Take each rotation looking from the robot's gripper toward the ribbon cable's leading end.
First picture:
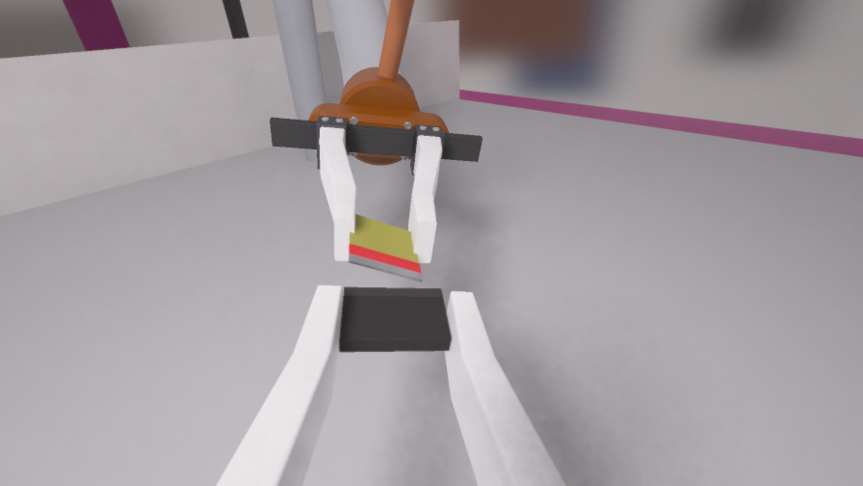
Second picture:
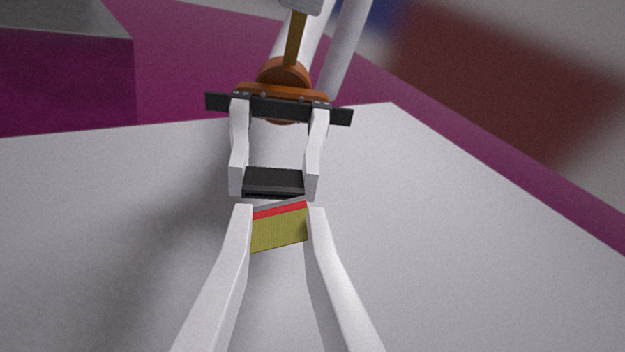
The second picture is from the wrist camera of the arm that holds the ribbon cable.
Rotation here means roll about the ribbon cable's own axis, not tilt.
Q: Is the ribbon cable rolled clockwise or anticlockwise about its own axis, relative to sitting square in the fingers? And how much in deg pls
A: anticlockwise, 19.2°
